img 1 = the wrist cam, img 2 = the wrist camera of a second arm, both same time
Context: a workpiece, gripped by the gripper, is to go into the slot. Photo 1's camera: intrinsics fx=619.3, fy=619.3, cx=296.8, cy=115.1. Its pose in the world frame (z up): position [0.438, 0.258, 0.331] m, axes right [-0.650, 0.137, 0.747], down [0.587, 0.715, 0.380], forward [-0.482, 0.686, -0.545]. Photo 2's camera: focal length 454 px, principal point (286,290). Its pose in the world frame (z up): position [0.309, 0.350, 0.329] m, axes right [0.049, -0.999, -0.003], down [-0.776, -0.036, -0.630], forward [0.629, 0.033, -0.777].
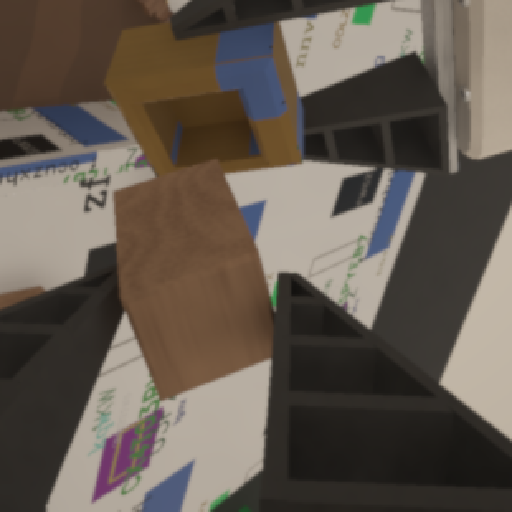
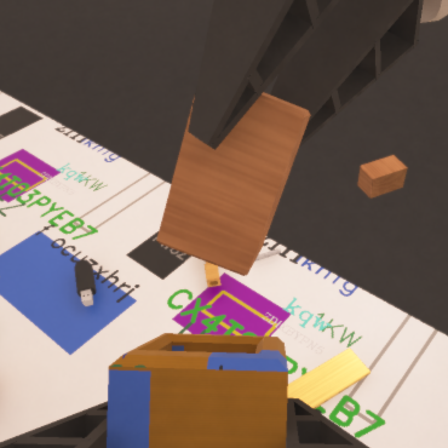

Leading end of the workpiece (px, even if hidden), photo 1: (179,216)
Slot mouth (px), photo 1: (203,136)
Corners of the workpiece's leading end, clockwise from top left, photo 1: (118,191), (213,161), (235,239), (146,270)
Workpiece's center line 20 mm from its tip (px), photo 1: (191,261)
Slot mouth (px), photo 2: (208,342)
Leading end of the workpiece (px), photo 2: (213,247)
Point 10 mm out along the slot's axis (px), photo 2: (209,307)
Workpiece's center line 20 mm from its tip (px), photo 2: (234,180)
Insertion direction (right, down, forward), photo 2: [-0.03, 1.00, 0.03]
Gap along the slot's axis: 26.8 mm
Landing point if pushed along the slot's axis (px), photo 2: (210,341)
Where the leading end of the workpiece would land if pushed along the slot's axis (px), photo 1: (193,137)
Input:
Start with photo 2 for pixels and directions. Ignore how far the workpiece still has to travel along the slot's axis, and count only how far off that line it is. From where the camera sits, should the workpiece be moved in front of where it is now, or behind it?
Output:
in front
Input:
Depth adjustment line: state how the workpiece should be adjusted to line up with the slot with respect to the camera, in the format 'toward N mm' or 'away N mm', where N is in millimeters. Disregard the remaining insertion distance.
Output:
toward 2.8 mm
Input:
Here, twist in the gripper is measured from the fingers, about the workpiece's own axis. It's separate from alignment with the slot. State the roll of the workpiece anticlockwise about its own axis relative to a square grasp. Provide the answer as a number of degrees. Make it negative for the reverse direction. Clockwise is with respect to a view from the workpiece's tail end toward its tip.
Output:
14.2
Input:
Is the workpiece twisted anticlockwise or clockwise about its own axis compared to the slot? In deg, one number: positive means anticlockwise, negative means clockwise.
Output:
-3.4
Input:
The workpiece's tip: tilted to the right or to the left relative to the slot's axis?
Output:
Left
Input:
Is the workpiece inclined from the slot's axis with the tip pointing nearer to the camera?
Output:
No
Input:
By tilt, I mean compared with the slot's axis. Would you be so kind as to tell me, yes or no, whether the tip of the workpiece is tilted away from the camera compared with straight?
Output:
Yes
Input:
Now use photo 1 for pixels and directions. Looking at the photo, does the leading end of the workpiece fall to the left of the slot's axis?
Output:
Yes
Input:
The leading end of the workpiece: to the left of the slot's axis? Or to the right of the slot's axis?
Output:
Left
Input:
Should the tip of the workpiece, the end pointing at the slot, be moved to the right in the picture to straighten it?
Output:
Yes
